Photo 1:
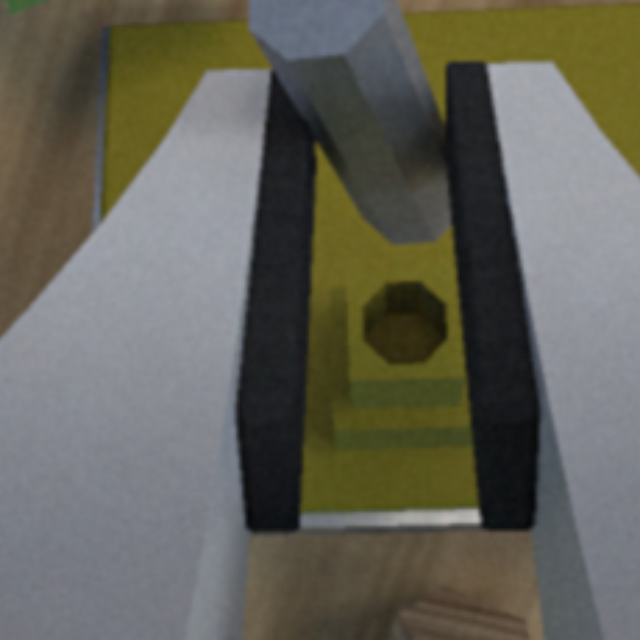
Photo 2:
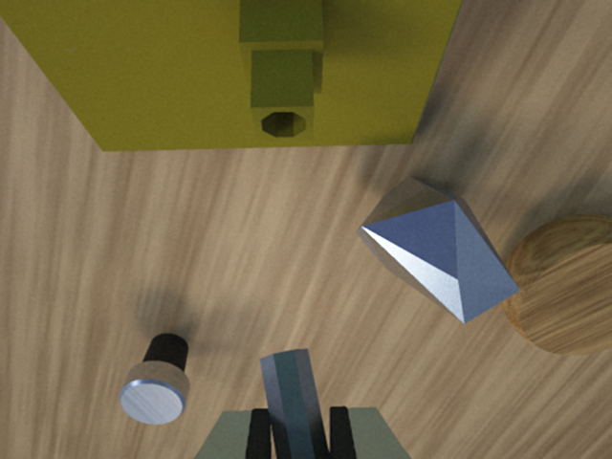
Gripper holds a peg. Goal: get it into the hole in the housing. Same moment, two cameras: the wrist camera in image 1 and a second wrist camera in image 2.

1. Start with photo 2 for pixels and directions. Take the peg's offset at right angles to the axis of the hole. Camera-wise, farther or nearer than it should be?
Nearer
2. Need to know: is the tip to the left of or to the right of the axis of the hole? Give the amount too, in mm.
0.3 mm left
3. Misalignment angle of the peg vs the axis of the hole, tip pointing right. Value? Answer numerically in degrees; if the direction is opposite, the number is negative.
-10
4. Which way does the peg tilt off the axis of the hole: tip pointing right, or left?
left
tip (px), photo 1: x=412, y=194
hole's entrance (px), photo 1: x=404, y=322
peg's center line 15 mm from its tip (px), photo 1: x=368, y=104
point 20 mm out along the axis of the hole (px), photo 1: x=406, y=254
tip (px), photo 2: x=284, y=354
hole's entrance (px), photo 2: x=283, y=125
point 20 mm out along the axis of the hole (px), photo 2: x=284, y=229
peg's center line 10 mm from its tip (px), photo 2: x=298, y=429
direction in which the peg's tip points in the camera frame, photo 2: [-0.20, -0.91, 0.36]
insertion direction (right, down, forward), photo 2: [-0.02, -0.93, 0.37]
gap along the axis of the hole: 40.1 mm
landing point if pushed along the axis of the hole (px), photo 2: x=282, y=117
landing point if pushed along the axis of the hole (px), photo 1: x=407, y=348
